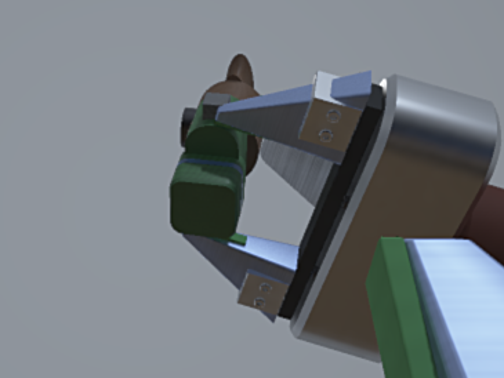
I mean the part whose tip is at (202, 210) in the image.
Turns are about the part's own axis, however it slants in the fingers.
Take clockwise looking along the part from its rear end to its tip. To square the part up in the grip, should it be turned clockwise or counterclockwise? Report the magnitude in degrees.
counterclockwise, 13.3 degrees
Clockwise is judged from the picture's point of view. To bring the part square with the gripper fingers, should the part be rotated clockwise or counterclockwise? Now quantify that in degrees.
clockwise, 13.3 degrees
